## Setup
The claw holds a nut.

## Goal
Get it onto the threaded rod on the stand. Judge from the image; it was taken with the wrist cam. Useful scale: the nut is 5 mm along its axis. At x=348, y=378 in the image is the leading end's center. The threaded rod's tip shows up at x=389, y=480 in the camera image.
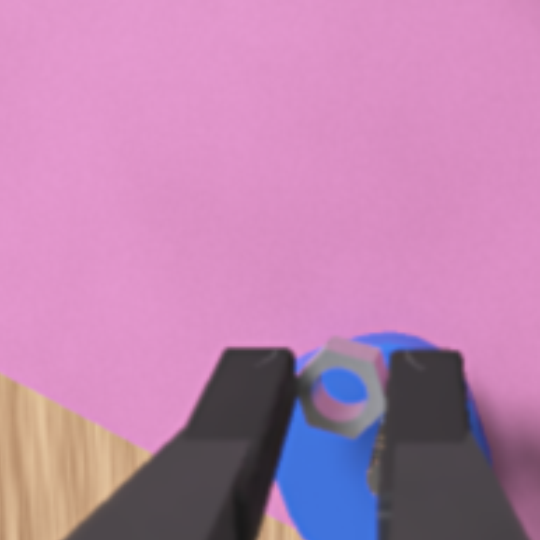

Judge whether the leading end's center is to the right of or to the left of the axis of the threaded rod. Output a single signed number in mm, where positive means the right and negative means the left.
-7.9
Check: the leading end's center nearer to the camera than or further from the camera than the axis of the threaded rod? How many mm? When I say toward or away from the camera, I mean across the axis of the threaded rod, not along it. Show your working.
Leading end at x=348, y=378, threaded rod at x=389, y=480
Gap along the axis ≈ 3.8 mm
Pushed straight on, it lands at x=352, y=367
Its miss has a component of 100.3 px nearer to the camera
Scale that way ≈ 7.52 px/mm
Offset = 100.3 / 7.52 = 13.3 mm
Final answer: 13.3 mm nearer
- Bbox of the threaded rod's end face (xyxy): [366, 459, 412, 501]
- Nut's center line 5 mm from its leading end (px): x=339, y=394
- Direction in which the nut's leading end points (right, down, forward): [0.14, -0.30, 0.94]
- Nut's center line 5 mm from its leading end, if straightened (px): x=342, y=394
